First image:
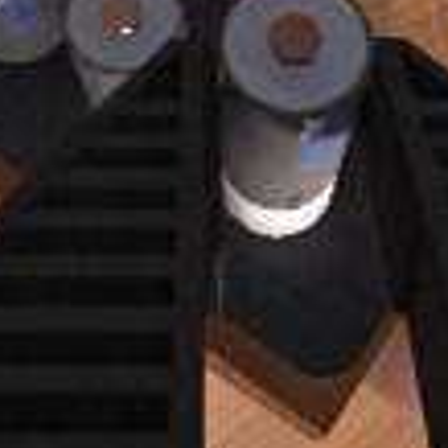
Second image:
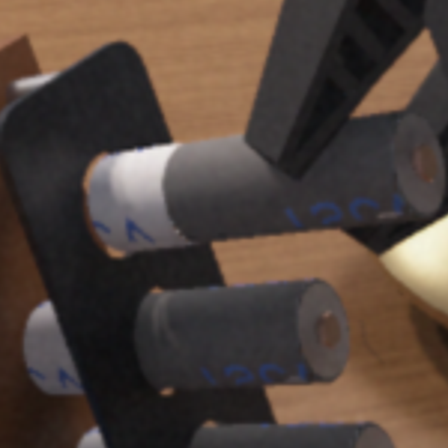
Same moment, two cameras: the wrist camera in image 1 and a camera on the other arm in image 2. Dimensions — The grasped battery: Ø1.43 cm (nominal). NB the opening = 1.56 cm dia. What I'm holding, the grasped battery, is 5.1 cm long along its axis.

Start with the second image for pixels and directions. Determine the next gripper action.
It's lined up and straight, so push it straight in.

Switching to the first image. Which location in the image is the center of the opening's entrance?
(274,182)

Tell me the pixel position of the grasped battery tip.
(276,183)

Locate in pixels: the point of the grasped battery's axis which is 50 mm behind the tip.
(295,42)

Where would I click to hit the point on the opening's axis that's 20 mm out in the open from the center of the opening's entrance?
(280,139)

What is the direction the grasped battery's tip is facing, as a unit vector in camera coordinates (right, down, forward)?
[0.03, 0.39, 0.92]

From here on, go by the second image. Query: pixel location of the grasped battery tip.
(117,203)

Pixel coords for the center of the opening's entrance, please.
(116,204)

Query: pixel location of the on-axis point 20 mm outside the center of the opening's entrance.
(227,189)

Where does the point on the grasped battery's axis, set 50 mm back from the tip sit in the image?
(419,163)

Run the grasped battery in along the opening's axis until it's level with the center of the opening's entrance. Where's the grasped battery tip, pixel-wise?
(116,203)

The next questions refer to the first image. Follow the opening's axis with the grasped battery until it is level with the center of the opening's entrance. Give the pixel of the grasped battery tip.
(275,183)

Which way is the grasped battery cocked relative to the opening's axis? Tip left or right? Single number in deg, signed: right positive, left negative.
0
